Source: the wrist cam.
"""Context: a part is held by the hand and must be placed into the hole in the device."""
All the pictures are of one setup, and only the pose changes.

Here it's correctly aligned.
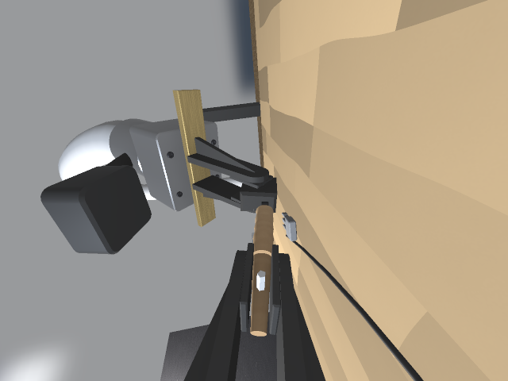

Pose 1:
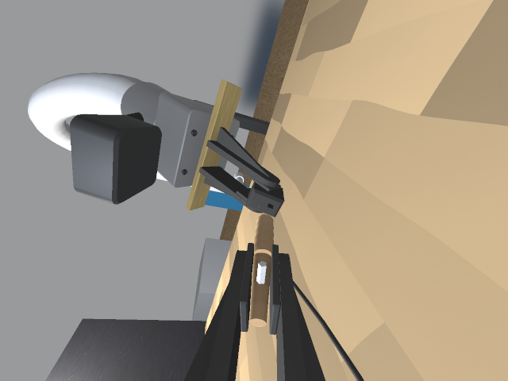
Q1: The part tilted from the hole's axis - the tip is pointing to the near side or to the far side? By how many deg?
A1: Far side, 6 deg
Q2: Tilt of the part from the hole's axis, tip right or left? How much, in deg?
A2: 0 deg
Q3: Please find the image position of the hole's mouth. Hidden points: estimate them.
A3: (270, 206)
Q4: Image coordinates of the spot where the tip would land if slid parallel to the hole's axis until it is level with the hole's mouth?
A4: (266, 207)
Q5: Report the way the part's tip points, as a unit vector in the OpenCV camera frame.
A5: [0.10, -0.35, 0.93]
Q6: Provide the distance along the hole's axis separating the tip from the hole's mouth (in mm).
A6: 10.9 mm

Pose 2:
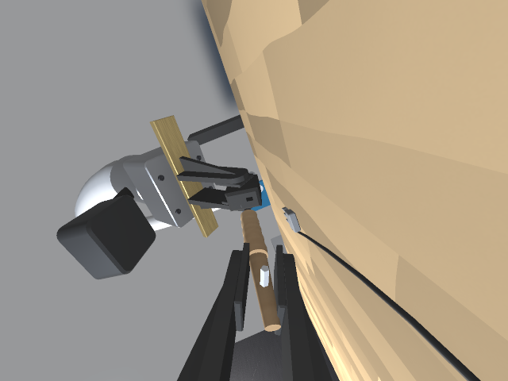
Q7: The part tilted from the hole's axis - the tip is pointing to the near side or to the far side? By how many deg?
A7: Far side, 4 deg
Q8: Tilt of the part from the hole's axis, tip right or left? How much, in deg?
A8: Left, 8 deg
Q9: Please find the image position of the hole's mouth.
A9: (249, 199)
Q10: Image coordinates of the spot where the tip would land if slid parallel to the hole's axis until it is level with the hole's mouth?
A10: (247, 200)
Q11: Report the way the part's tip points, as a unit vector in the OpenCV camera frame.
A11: [-0.13, -0.44, 0.89]
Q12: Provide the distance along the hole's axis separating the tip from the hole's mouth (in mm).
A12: 10.4 mm

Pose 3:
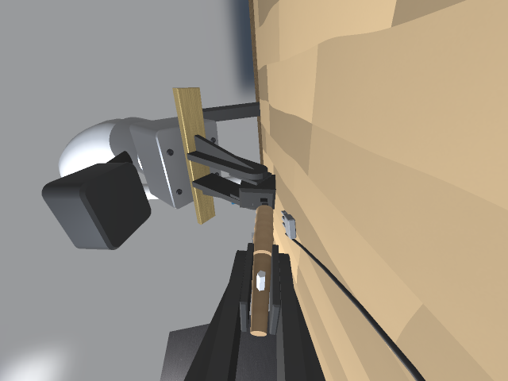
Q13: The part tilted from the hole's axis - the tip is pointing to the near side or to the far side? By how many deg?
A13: 0 deg
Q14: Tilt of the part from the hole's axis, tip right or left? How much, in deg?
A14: 0 deg
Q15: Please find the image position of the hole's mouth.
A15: (264, 200)
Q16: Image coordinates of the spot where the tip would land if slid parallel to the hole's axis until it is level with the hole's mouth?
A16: (265, 201)
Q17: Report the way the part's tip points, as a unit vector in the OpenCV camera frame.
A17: [0.09, -0.53, 0.85]
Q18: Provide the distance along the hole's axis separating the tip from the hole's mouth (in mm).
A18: 2.1 mm

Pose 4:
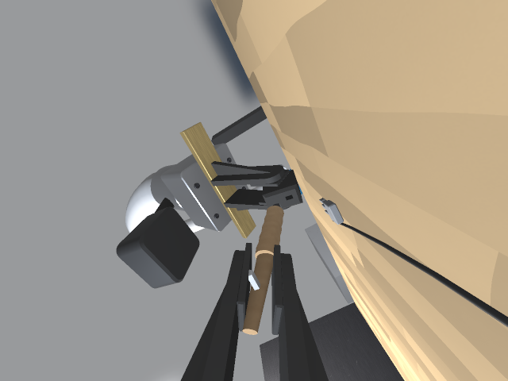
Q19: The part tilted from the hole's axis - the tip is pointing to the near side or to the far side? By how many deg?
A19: Far side, 2 deg
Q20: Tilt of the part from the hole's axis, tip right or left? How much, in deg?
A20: Right, 8 deg
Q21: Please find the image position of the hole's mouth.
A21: (289, 197)
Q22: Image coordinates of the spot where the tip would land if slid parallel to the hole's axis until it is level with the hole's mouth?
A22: (276, 199)
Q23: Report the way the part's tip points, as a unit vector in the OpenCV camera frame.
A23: [0.22, -0.52, 0.83]
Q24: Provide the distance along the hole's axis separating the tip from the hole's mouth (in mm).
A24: 6.0 mm
